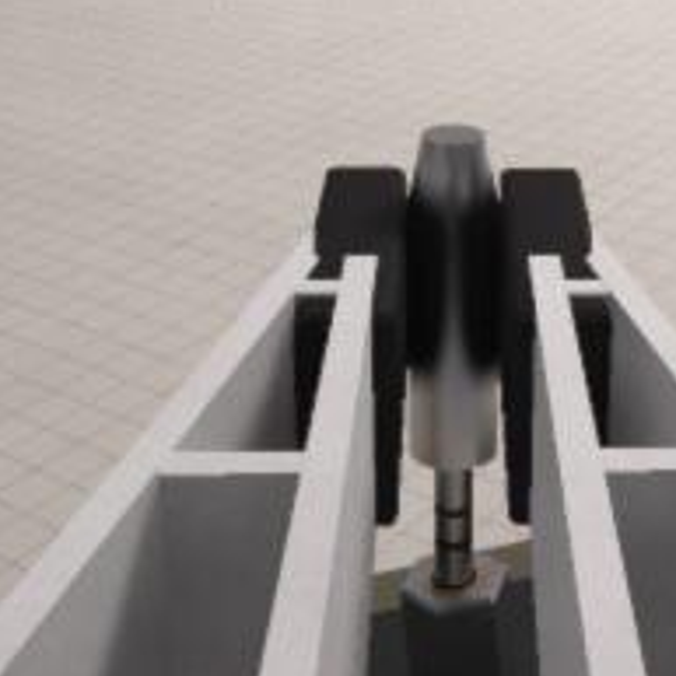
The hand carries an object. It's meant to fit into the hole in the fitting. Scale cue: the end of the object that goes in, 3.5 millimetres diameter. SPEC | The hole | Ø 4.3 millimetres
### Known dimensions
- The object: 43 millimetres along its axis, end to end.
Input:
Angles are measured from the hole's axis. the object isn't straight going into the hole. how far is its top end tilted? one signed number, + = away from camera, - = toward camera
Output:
+3°
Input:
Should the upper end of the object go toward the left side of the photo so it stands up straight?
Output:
Yes
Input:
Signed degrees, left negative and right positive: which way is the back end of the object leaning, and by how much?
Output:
+5°
